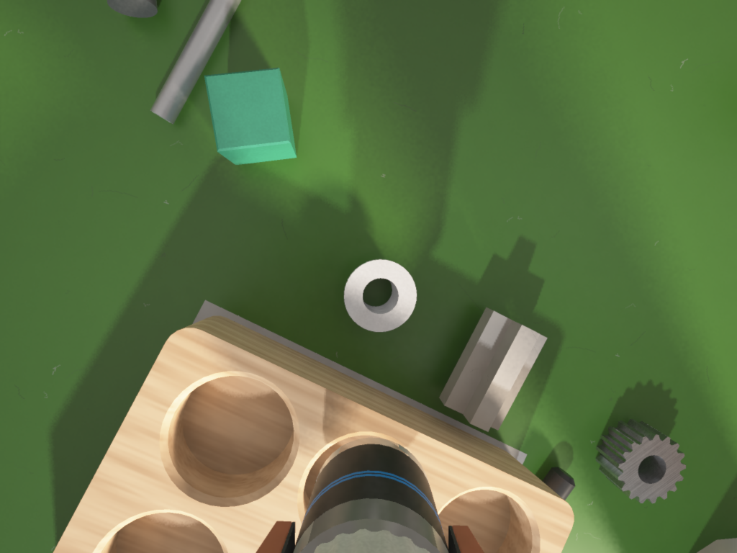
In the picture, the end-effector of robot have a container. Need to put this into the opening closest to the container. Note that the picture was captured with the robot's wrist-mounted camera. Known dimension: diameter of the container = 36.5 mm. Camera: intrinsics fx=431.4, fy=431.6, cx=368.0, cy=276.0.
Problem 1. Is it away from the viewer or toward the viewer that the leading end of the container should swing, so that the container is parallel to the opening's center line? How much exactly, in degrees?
Toward, 5.2°
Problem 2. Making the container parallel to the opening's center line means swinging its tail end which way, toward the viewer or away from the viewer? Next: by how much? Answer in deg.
Away, 5.2°
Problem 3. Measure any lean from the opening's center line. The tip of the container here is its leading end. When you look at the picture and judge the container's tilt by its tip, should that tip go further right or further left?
The tip should go further left.
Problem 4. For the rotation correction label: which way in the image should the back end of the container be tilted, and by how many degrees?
Right, 8.6°
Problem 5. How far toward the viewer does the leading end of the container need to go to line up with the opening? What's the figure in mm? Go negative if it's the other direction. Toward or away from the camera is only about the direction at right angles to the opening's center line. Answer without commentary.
-6
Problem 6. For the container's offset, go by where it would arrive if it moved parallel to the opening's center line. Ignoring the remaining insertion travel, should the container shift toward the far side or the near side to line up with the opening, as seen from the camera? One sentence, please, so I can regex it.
It should shift toward the far side.
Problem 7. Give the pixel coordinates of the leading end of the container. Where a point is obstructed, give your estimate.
(372, 493)
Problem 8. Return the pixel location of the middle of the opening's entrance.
(362, 496)
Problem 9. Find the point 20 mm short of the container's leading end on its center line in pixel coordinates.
(371, 527)
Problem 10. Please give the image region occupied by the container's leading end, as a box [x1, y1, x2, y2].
[321, 442, 423, 546]
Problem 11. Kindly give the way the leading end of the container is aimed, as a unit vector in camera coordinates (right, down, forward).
[0.02, 0.05, 1.00]
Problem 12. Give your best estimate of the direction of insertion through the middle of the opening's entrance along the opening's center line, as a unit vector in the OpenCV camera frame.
[-0.15, 0.00, 0.99]
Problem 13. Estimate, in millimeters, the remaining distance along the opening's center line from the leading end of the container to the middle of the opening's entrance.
12 mm
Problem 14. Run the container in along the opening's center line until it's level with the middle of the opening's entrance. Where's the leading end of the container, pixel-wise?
(366, 477)
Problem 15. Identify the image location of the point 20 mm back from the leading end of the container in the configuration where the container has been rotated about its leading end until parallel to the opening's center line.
(384, 530)
